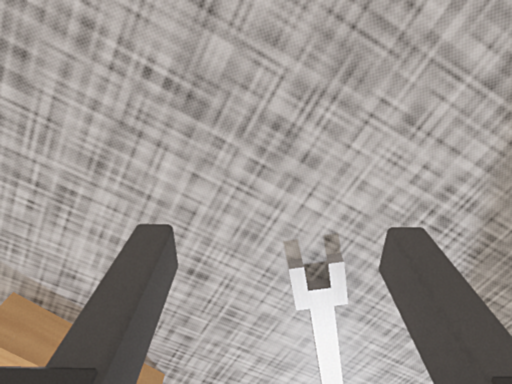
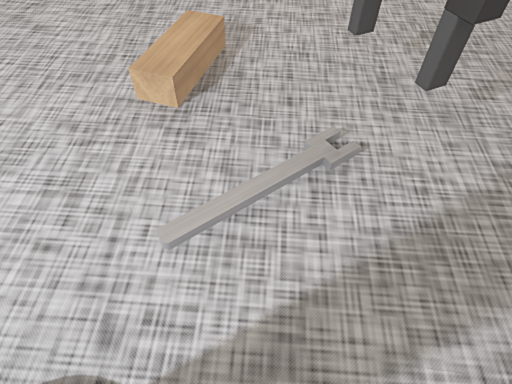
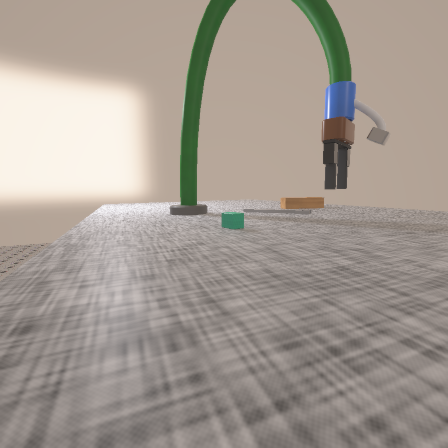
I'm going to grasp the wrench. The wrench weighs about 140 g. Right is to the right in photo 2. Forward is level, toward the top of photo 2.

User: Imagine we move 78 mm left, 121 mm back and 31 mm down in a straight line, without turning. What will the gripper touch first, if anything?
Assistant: Nothing
